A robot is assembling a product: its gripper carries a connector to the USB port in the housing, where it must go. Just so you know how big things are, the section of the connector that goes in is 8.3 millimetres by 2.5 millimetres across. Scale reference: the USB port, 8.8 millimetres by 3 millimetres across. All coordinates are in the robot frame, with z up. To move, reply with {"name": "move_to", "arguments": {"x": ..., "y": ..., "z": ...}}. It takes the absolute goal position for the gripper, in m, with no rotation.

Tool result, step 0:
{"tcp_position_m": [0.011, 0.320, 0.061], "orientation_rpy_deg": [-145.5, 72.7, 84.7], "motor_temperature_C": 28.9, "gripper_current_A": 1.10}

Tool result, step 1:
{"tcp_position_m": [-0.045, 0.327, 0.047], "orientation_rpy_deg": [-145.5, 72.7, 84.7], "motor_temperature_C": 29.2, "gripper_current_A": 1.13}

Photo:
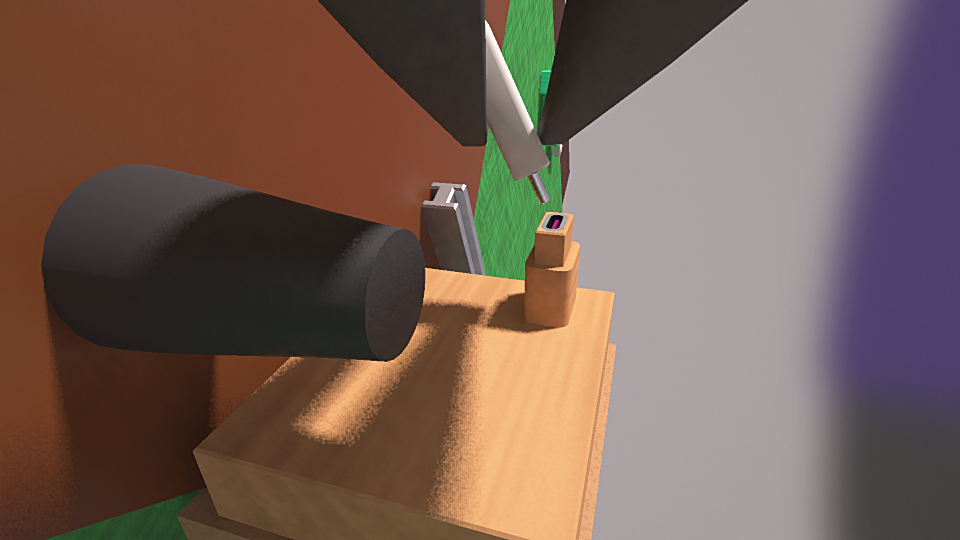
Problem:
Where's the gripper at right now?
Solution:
[-0.045, 0.327, 0.047]
